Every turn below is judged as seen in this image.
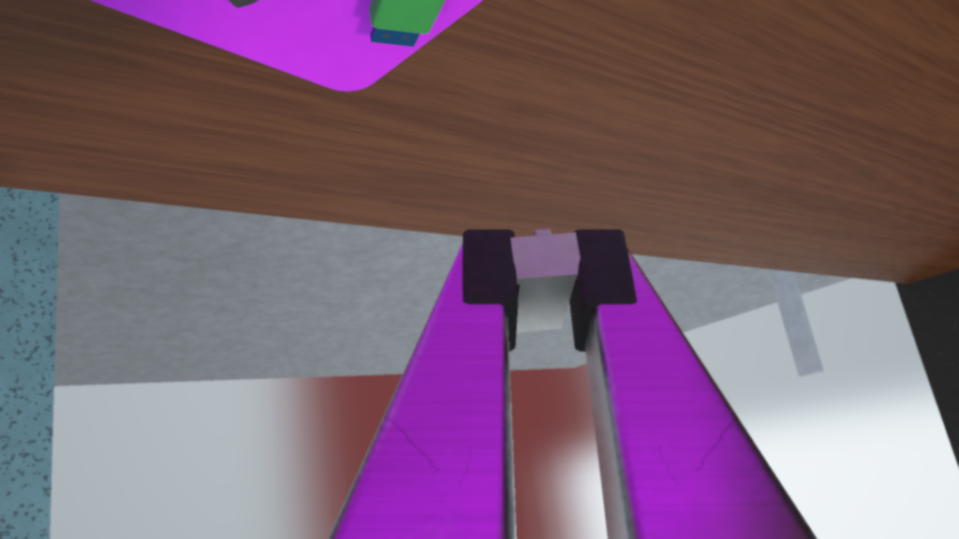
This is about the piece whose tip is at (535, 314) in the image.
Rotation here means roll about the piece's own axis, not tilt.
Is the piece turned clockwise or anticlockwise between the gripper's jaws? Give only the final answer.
anticlockwise
